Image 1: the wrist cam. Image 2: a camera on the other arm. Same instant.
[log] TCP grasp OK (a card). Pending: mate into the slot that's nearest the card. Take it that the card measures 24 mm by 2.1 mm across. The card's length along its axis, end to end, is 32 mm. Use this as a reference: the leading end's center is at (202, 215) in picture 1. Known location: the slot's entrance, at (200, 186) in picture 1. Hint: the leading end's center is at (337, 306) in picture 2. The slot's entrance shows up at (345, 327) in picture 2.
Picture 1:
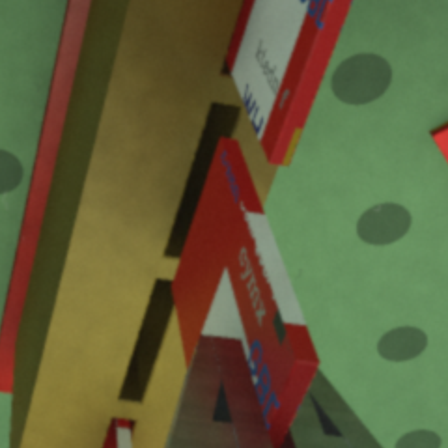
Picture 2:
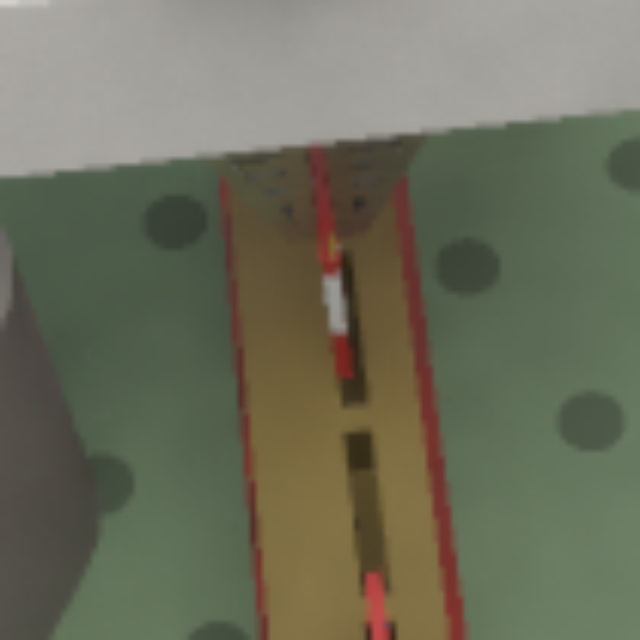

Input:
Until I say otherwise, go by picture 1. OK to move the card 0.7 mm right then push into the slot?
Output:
Yes. It's already straight, so go ahead.
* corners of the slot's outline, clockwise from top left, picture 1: (212, 103), (241, 107), (190, 260), (163, 257)
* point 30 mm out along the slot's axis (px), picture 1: (252, 380)
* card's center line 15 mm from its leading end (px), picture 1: (226, 307)
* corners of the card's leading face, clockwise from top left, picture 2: (322, 236), (336, 235), (352, 378), (338, 380)
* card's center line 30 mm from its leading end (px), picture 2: (322, 192)
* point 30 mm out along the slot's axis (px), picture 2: (331, 216)
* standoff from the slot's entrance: 6.1 mm
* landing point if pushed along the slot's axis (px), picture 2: (340, 327)
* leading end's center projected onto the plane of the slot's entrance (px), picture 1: (194, 185)
